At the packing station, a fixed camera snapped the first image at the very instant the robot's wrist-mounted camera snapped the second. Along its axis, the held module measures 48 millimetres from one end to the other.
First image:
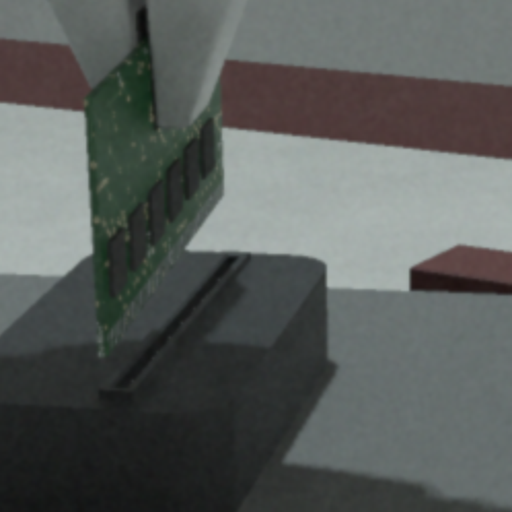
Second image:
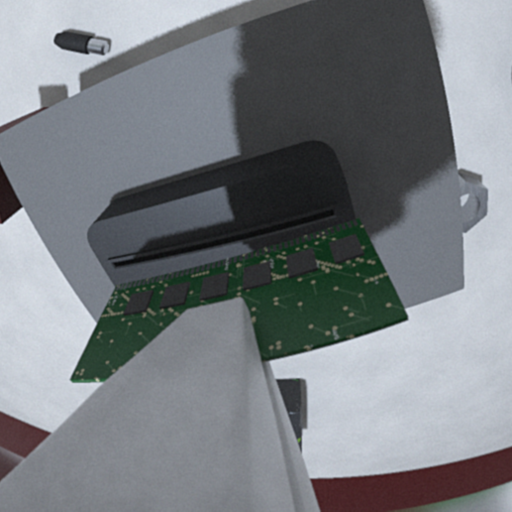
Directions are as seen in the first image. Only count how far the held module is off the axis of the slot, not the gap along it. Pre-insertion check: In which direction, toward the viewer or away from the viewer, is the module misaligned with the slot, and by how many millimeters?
Toward the viewer, 8.0 mm
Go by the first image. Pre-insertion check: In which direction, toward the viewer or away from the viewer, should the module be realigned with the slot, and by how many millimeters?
Away from the viewer, 8.0 mm
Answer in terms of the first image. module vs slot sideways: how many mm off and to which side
2.6 mm, left
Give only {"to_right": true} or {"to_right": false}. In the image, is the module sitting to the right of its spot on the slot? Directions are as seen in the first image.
{"to_right": false}
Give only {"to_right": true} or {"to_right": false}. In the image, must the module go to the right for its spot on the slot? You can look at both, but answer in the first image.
{"to_right": true}
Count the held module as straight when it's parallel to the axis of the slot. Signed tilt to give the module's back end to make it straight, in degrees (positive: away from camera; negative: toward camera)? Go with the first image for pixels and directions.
+4°
